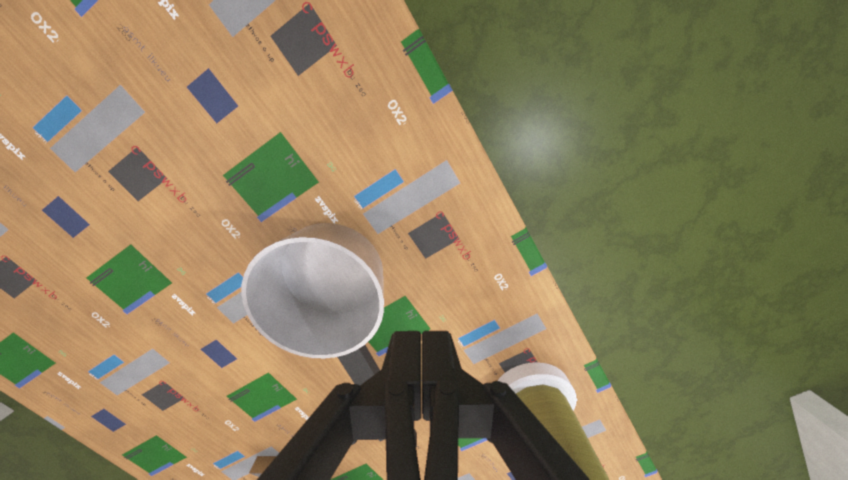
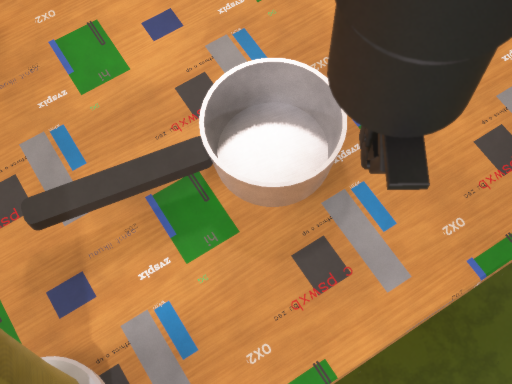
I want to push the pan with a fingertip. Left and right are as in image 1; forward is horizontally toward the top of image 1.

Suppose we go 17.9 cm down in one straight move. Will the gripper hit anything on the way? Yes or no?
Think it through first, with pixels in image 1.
Path of the gripper's tip: [421, 347] to [420, 215]
Height above the table: 17.1 cm to -0.8 cm
After 17.2 cm, a finger hits the table at [431, 209].
Answer: Yes
